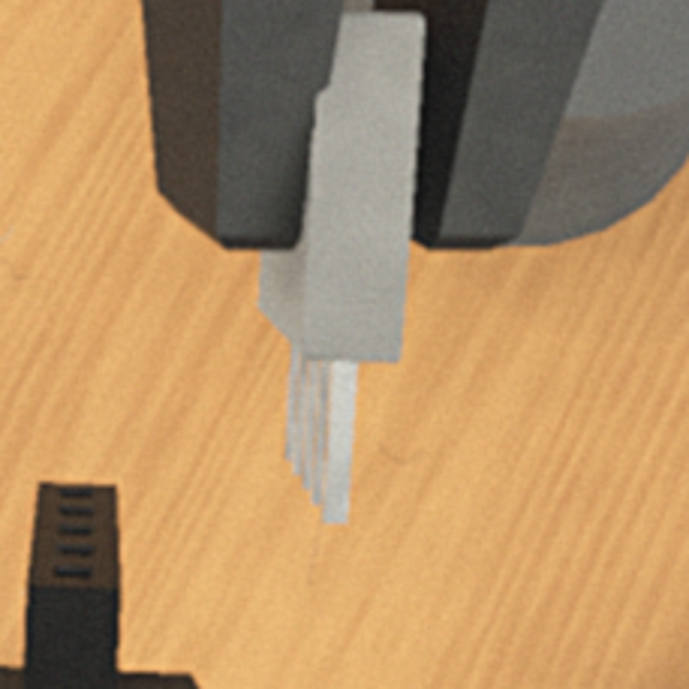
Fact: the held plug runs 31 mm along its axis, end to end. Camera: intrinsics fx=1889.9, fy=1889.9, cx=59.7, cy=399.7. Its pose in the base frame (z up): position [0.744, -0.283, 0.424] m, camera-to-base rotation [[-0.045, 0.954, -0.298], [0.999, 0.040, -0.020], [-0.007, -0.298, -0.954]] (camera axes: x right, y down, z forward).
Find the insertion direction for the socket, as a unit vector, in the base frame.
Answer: [0.87, 0.00, -0.49]
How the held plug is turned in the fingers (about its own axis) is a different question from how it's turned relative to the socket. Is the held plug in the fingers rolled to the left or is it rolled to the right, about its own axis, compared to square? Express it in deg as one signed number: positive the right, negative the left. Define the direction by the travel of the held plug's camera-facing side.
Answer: -16
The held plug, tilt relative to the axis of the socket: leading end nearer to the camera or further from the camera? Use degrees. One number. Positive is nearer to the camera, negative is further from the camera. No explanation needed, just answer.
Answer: 3
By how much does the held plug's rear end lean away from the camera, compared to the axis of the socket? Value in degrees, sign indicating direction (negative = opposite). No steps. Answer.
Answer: 3
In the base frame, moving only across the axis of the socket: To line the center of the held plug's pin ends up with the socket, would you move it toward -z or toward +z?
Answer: -z
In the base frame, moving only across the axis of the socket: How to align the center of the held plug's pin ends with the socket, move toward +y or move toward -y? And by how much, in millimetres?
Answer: 16 mm -y
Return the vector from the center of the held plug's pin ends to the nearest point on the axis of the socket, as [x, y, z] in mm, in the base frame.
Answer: [-2.0, -16.2, -3.6]
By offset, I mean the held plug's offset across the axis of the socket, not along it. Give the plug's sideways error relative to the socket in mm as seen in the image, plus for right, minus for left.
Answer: +16 mm
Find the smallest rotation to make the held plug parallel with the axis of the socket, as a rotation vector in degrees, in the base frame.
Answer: [0, 3, 0]
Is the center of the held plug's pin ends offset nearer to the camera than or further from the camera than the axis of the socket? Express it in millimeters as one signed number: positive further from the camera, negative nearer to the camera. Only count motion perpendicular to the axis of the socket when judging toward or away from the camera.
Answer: -3
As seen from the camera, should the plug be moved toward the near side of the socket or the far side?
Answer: far
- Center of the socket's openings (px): (76, 529)
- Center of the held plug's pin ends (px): (312, 487)
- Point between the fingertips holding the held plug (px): (331, 232)
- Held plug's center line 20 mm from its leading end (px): (330, 194)
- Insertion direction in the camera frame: [-0.04, 0.98, 0.21]
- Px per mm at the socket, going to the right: 14.0
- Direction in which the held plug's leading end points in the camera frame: [-0.04, 0.99, 0.16]
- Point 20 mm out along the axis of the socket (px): (86, 251)
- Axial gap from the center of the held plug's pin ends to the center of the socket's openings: 5 mm
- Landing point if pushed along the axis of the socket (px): (308, 555)
